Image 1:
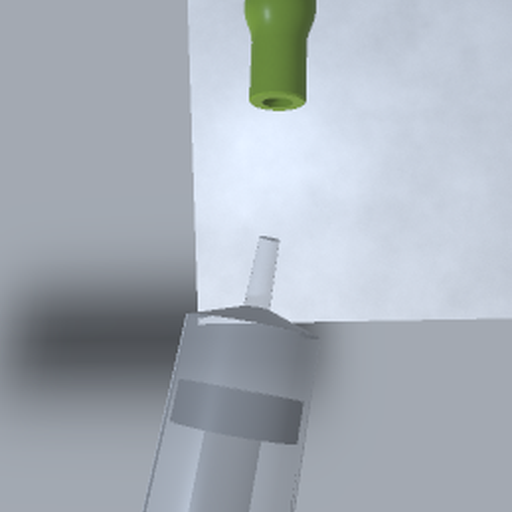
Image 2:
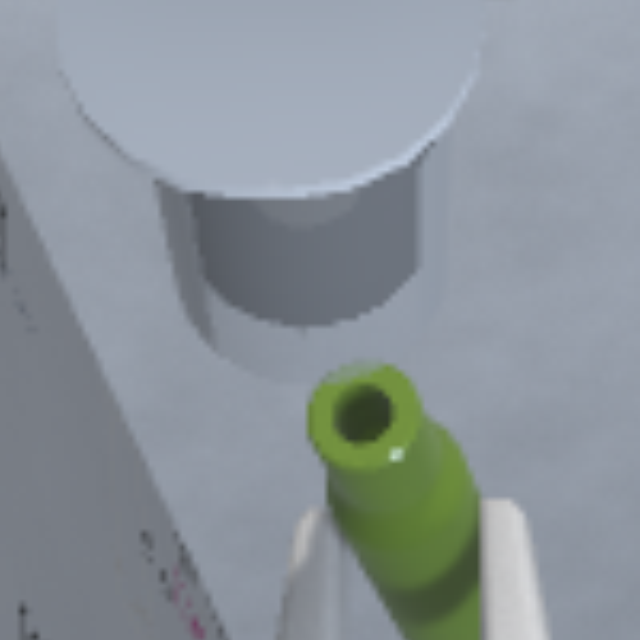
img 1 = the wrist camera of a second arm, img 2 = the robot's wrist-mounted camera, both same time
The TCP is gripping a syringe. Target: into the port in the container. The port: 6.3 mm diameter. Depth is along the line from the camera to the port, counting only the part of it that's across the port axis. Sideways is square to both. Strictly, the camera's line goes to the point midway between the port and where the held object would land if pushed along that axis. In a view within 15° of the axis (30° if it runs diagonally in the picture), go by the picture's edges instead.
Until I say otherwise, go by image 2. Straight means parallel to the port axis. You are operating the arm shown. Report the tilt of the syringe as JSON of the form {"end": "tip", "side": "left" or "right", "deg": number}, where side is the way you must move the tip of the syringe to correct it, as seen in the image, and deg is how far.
{"end": "tip", "side": "right", "deg": 8.0}
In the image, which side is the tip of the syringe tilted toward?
Left
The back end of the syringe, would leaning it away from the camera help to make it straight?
Yes
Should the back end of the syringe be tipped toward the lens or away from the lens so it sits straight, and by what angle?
Away from the lens, 4.7°
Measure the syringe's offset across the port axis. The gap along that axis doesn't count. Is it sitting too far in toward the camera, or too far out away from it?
Too far in toward the camera
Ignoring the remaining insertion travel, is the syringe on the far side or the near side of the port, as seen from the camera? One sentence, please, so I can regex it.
It is on the near side.
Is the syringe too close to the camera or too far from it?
Too close
